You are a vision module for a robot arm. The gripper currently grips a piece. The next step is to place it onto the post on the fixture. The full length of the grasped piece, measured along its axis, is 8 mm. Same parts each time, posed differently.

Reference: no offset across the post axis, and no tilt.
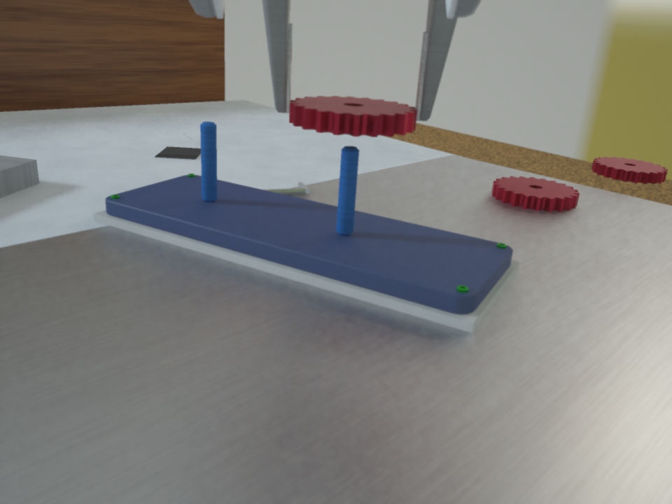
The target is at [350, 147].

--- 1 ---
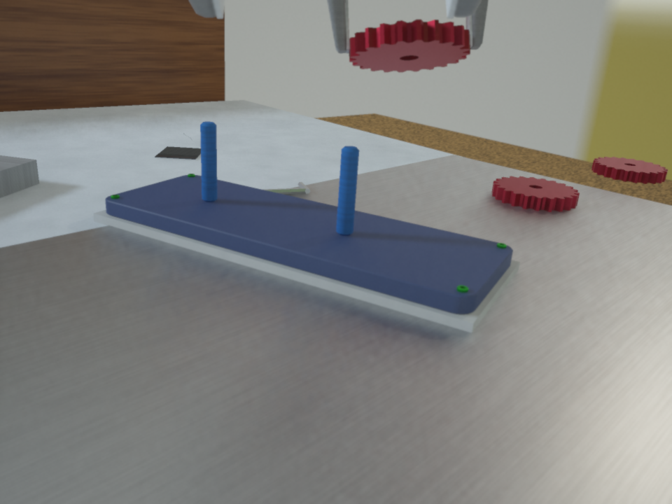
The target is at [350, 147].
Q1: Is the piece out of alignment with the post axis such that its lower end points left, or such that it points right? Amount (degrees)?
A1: 7° right
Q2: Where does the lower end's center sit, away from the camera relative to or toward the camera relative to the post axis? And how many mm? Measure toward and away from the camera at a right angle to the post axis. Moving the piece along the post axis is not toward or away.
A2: 26.0 mm away
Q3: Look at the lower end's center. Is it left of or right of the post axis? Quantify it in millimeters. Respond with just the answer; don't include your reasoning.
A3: 22.1 mm right
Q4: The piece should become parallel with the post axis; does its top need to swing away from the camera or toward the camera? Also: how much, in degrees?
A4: 18° toward

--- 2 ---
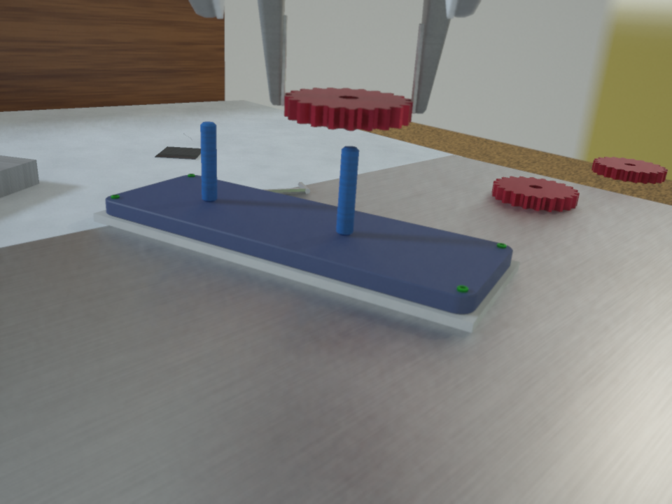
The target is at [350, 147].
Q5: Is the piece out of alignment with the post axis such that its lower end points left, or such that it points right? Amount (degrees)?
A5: 0°
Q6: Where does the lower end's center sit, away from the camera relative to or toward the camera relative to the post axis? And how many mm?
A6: 0.7 mm toward
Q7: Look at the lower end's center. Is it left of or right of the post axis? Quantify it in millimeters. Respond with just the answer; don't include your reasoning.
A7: 2.1 mm left
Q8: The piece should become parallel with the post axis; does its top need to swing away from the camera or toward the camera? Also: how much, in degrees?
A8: 2° away

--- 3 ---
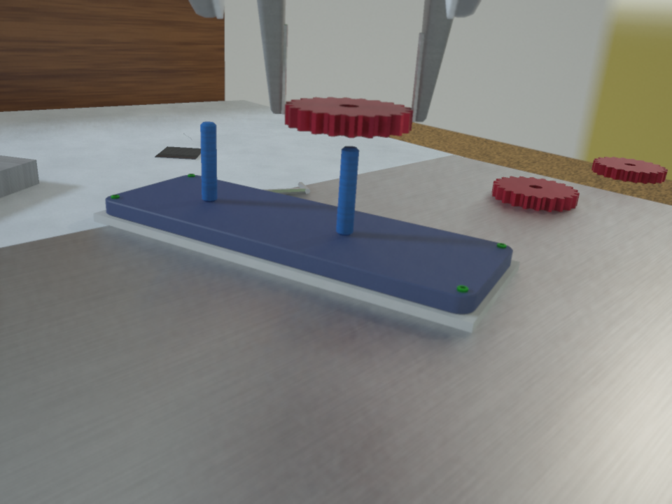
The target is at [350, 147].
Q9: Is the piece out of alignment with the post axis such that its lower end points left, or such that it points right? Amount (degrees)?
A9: 1° right
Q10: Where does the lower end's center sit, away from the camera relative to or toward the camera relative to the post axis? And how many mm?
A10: 1.4 mm toward
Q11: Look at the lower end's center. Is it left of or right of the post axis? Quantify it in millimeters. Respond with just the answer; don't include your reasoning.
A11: 1.7 mm left
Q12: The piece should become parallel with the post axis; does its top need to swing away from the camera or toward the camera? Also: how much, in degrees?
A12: 0°

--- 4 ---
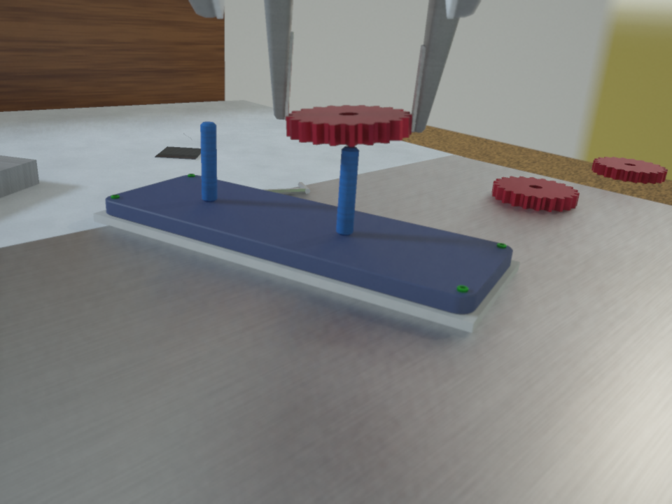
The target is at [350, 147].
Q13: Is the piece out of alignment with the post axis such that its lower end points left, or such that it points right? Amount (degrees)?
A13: 4° right
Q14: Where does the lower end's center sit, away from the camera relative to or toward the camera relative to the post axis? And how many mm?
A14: 1.5 mm away
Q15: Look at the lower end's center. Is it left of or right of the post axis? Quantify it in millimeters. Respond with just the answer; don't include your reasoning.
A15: 1.1 mm left
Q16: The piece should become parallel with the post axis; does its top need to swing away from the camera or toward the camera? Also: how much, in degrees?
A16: 0°

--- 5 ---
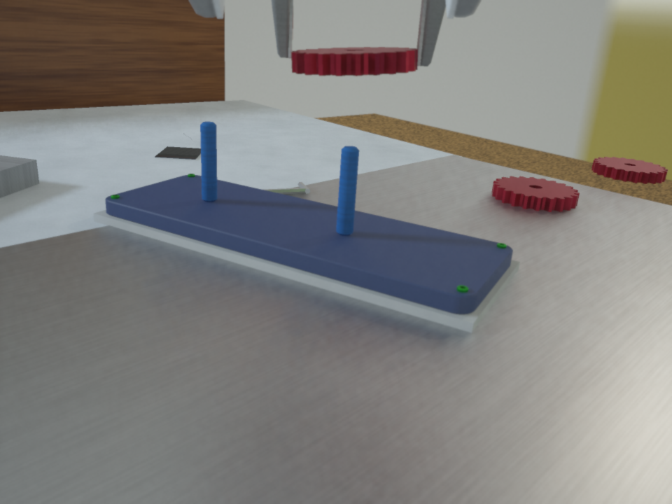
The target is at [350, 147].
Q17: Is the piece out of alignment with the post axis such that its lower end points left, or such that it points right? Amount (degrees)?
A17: 5° right
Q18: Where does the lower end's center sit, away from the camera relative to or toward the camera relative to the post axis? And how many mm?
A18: 10.5 mm away
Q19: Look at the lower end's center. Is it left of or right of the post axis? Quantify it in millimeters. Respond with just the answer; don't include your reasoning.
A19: 0.6 mm left
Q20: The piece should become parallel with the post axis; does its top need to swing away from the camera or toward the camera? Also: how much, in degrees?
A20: 0°

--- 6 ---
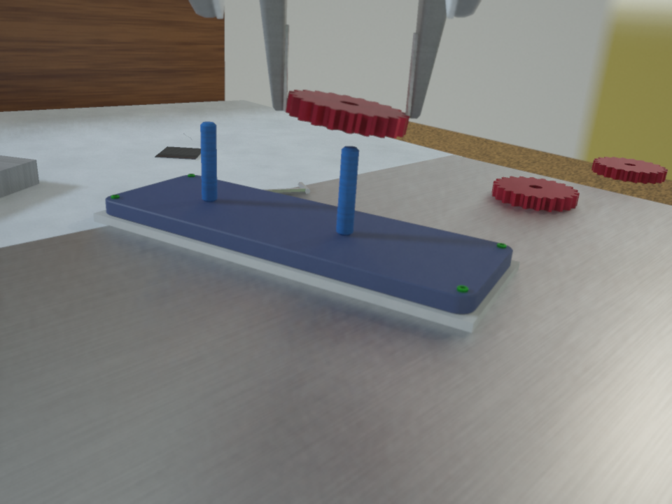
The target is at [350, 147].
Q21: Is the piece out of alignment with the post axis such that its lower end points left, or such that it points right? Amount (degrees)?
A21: 7° left
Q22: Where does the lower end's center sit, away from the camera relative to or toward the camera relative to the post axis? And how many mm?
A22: 8.9 mm away
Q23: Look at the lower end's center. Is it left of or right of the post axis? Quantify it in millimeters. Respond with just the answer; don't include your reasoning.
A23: 2.8 mm left
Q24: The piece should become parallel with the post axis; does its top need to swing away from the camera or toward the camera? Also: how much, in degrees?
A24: 0°

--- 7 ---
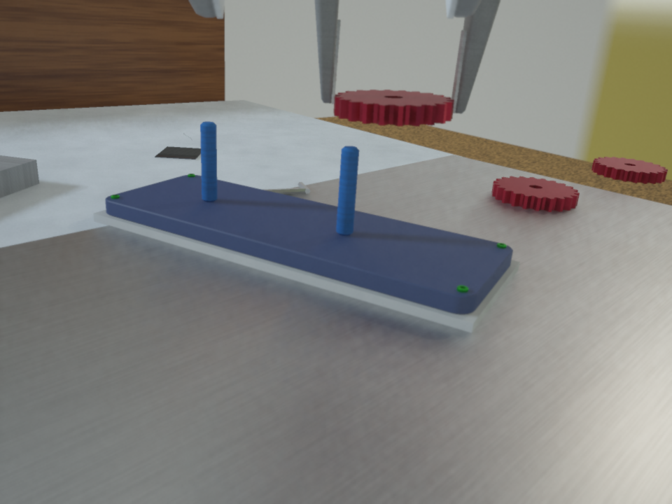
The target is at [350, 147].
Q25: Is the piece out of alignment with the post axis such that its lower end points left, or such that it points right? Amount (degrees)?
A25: 2° right
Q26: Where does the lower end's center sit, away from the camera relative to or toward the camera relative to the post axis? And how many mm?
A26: 19.9 mm away
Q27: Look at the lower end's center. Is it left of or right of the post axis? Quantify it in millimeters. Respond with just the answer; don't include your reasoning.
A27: 17.2 mm right
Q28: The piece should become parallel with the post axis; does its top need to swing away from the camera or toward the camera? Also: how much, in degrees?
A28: 0°
